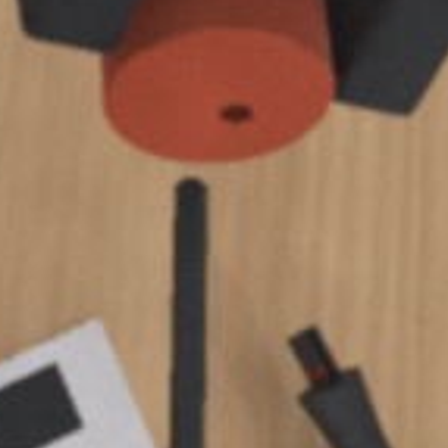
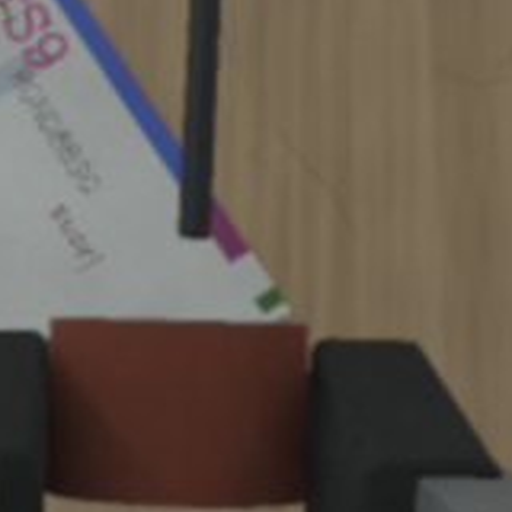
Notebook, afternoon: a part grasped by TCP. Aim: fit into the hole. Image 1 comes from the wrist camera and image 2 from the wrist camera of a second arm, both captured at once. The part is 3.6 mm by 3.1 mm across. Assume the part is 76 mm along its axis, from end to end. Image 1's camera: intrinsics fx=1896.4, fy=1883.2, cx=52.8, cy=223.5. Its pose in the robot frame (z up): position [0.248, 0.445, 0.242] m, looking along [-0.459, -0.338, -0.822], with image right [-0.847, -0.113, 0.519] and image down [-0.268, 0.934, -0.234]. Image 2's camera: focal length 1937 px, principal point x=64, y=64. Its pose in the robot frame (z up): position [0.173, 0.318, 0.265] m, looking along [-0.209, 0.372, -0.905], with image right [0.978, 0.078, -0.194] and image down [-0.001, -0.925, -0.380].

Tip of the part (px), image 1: x=191, y=184
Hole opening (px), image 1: x=235, y=114
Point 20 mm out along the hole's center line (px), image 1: x=249, y=277
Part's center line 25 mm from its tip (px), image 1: x=187, y=407
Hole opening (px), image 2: x=148, y=319
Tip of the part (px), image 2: x=194, y=237
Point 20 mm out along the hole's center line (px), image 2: x=152, y=107
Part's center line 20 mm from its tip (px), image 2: x=203, y=35
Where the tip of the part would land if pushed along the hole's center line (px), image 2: x=192, y=320
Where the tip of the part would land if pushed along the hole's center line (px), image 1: x=186, y=122
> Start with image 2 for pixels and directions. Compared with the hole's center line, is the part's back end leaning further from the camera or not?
Yes
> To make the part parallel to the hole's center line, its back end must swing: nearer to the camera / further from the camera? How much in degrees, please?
Nearer, 5.9°
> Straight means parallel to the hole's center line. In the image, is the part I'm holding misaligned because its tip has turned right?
No
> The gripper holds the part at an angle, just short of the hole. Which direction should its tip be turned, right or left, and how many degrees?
Right, 1.7 degrees
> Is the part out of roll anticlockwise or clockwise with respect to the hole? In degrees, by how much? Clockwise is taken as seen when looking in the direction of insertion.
Unclear from this view: probably between 5.0° anticlockwise and 36.0° anticlockwise. I'd look again from closer, or from another side.
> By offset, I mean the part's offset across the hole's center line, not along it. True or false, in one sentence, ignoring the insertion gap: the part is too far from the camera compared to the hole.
True, it is too far from the camera.
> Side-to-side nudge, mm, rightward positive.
-4.2 mm
